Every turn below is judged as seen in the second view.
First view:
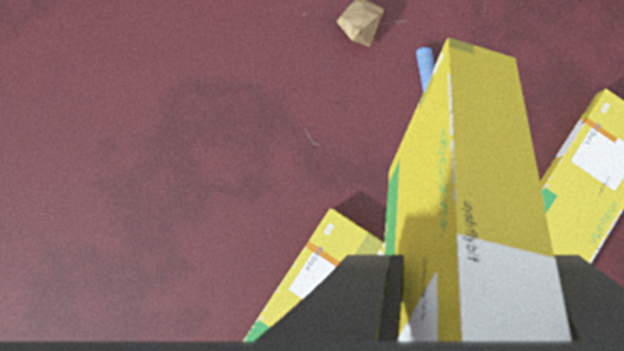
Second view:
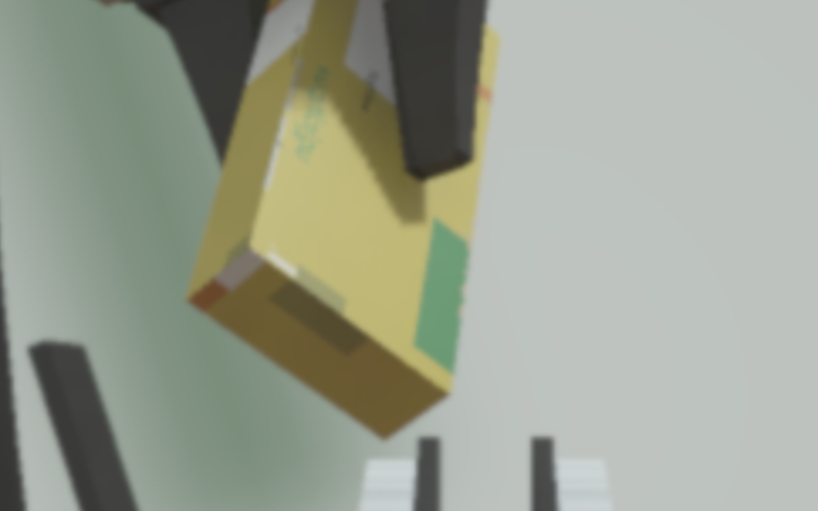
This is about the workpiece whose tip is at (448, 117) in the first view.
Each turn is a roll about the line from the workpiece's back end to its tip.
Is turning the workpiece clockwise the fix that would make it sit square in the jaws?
yes
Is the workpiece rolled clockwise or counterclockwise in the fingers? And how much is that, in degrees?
counterclockwise, 20°
